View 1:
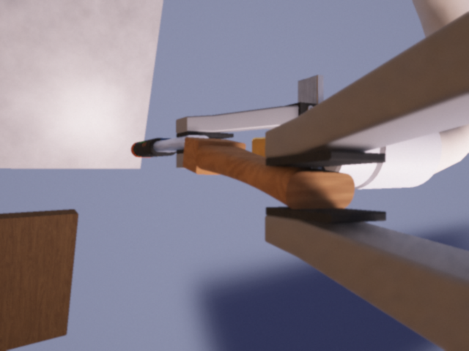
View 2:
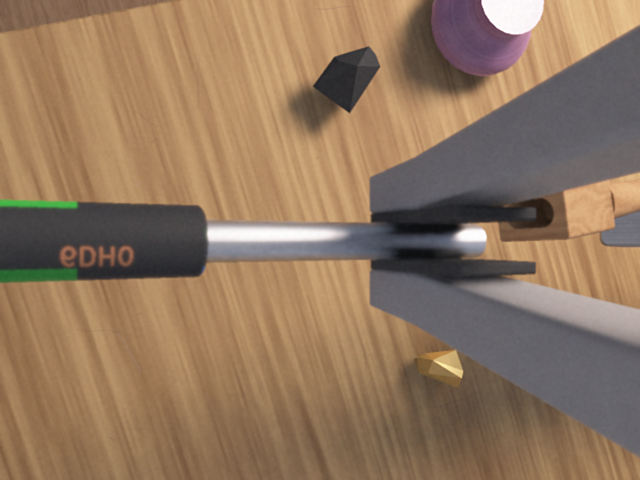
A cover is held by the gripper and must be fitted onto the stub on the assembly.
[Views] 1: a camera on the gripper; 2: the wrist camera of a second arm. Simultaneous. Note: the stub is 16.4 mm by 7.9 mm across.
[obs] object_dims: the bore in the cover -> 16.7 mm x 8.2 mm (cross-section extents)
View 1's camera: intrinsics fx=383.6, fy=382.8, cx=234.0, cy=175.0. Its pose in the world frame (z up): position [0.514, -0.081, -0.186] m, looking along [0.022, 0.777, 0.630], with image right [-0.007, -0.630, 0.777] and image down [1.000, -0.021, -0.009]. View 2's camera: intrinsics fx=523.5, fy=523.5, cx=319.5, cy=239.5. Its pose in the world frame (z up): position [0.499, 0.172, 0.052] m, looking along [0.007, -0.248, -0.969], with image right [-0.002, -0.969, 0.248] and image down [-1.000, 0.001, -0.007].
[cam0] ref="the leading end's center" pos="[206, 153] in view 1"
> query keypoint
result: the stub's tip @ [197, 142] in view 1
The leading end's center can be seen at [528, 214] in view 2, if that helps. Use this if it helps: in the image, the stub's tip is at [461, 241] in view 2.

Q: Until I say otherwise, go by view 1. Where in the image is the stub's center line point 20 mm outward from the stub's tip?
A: [211, 140]
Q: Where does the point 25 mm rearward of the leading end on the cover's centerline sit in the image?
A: [227, 160]
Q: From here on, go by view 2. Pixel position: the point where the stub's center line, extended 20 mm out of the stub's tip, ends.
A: [522, 241]
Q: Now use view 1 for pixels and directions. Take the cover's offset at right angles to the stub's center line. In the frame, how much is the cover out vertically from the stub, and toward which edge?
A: 6.6 mm, toward the bottom edge
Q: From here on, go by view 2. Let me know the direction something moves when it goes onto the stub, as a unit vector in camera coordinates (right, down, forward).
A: [-0.90, 0.00, -0.43]
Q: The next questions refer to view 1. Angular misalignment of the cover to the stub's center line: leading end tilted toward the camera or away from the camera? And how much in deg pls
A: away, 2 degrees
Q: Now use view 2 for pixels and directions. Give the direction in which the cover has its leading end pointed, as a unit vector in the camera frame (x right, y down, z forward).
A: [-0.88, 0.15, -0.45]
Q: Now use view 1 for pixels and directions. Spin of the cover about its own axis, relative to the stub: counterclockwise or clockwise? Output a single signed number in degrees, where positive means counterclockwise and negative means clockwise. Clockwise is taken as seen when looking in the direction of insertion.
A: -1
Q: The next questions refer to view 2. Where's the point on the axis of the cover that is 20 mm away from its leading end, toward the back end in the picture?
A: [575, 205]
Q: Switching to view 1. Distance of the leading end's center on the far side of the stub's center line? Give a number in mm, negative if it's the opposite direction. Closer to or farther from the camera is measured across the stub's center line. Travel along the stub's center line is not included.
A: -8.9
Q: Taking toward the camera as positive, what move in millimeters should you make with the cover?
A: -8.9 mm
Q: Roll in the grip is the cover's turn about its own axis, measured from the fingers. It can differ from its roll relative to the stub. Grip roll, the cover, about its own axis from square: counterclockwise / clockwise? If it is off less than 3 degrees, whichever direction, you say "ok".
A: ok
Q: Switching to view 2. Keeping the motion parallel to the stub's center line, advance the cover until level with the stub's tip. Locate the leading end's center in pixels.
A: [440, 211]
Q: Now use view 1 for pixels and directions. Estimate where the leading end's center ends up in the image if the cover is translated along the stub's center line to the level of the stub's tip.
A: [184, 154]
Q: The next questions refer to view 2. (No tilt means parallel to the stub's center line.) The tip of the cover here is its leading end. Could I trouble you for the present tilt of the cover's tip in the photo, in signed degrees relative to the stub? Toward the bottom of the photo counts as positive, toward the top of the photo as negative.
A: +9°
